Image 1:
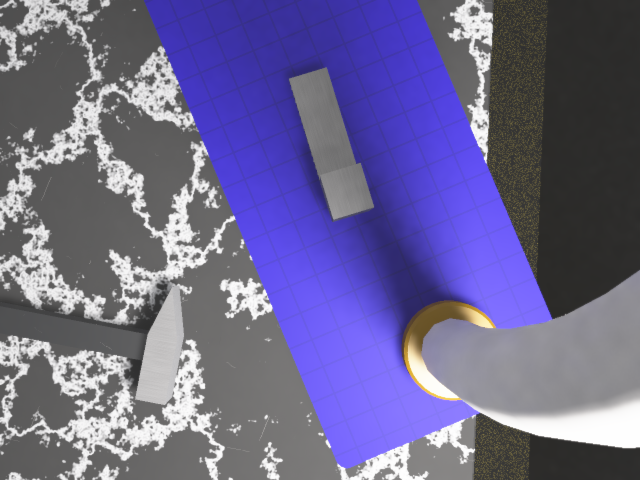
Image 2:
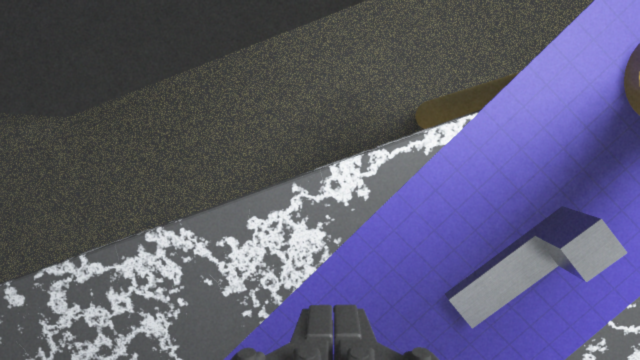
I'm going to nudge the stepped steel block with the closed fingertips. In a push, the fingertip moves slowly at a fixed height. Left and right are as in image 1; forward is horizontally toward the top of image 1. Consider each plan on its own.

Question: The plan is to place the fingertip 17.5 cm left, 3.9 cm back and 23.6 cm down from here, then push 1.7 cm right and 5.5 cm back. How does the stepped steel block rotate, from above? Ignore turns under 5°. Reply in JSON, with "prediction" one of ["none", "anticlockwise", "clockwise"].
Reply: {"prediction": "none"}

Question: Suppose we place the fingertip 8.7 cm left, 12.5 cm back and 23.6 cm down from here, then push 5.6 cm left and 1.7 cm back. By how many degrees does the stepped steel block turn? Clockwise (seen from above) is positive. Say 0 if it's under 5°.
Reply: -40

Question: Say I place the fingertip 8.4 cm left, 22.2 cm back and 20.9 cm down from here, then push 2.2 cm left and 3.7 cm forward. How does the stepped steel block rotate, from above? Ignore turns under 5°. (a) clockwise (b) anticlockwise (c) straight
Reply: c

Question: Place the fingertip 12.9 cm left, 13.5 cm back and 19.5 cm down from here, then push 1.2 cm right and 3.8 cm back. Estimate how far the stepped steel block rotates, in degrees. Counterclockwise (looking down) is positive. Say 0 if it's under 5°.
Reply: 0

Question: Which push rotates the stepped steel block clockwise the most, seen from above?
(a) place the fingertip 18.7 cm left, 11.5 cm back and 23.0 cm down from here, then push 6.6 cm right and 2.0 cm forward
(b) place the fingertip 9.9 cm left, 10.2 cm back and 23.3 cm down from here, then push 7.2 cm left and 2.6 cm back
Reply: (a)
